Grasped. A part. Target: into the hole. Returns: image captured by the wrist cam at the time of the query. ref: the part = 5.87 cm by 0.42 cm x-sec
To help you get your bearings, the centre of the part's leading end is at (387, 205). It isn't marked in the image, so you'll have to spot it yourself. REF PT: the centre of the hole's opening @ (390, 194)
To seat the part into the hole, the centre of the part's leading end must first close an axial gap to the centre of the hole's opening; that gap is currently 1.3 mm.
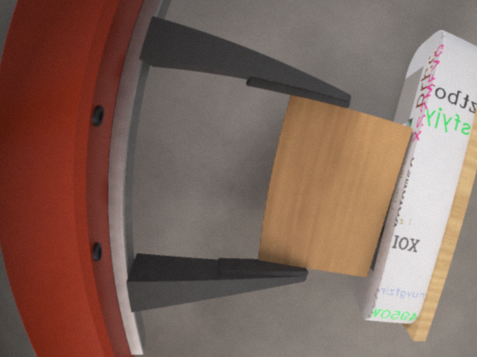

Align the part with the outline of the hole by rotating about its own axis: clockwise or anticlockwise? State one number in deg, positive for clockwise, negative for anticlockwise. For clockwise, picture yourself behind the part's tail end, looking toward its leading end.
-8

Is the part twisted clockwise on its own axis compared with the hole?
Yes

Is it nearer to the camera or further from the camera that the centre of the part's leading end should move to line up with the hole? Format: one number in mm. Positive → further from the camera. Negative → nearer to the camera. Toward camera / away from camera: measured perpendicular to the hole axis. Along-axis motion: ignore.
3.5

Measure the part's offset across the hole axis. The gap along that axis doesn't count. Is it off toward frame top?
No

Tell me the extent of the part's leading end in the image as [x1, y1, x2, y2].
[365, 127, 413, 277]

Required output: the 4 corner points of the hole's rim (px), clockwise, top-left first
(407, 119), (413, 117), (373, 271), (369, 266)

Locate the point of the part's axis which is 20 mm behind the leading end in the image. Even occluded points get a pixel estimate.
(334, 193)

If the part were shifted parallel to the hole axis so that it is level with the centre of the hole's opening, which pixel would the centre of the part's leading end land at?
(390, 206)
